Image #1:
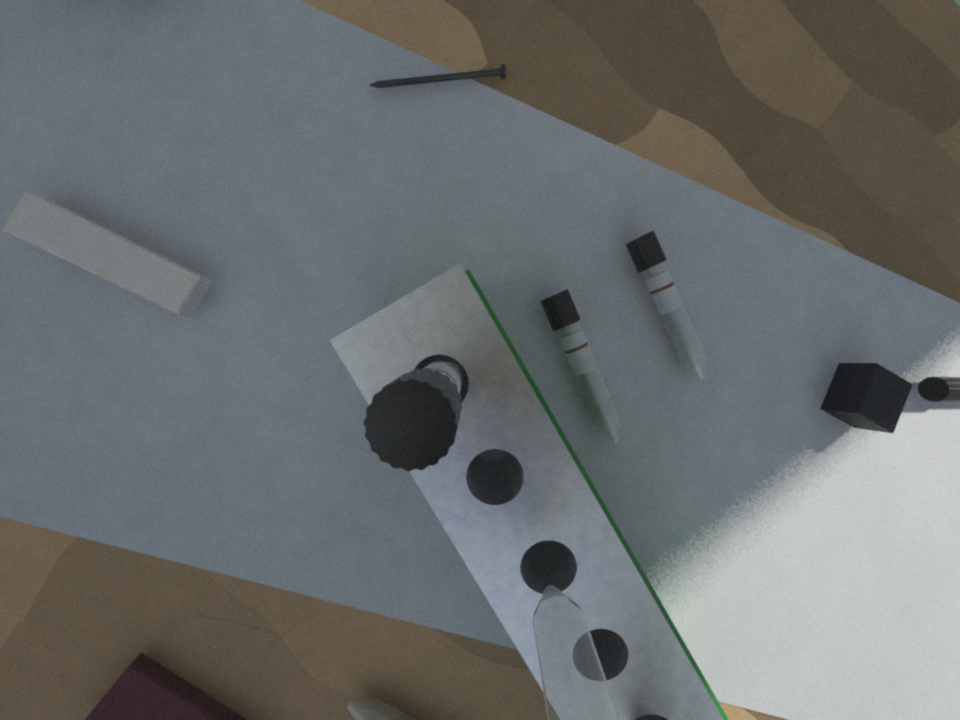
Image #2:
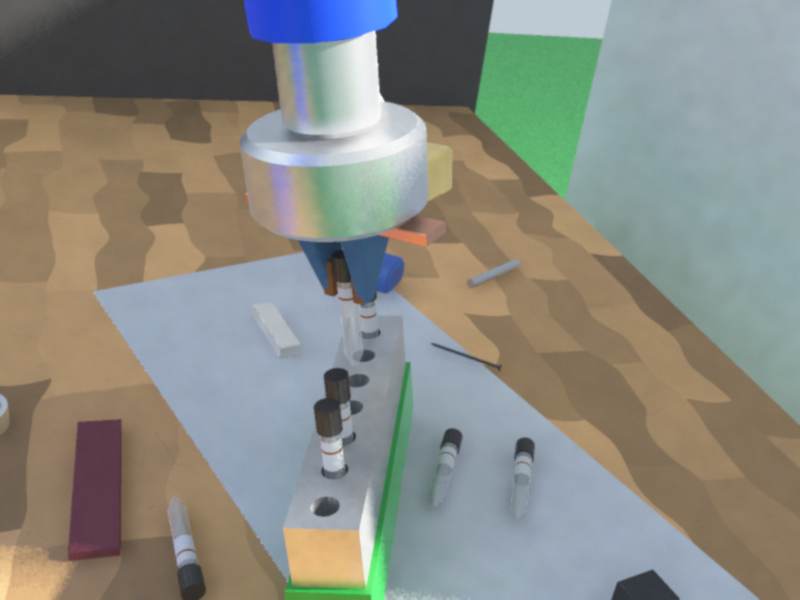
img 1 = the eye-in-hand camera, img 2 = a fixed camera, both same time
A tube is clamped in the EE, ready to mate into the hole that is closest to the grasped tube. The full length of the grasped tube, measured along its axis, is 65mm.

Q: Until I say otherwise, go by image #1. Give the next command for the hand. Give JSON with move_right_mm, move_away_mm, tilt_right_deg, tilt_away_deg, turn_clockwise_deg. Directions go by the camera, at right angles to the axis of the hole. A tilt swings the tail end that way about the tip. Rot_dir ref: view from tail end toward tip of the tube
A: {"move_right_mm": 0.8, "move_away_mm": 0.8, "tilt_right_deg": 1, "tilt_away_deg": 1, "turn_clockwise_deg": 0}
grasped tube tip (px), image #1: x=550, y=590
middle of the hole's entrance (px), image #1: x=548, y=567
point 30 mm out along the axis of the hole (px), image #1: x=584, y=690
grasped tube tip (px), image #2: x=355, y=366
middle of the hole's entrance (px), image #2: x=357, y=380
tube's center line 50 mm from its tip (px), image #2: x=346, y=281
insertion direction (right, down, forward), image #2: [0.06, 0.87, 0.48]
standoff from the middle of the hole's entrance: 8.5 mm
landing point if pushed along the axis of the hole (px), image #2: x=356, y=379
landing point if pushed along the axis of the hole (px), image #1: x=544, y=565

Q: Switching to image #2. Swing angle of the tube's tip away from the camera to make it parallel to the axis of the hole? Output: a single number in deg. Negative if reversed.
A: 1
